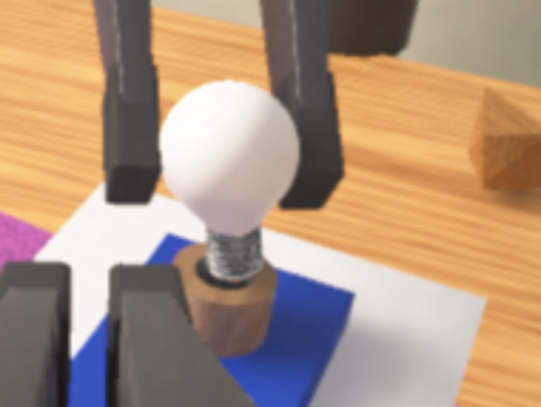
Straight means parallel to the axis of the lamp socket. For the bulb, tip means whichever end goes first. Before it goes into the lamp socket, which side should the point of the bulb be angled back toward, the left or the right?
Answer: It should be angled back toward the left.
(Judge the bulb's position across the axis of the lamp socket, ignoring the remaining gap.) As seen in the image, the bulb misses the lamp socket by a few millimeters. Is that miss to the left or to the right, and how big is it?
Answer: To the right, 1.9 mm
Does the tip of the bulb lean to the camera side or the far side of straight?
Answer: It leans to the far side, by 2°.
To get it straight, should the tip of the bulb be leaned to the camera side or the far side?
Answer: Lean it 2° to the camera side.
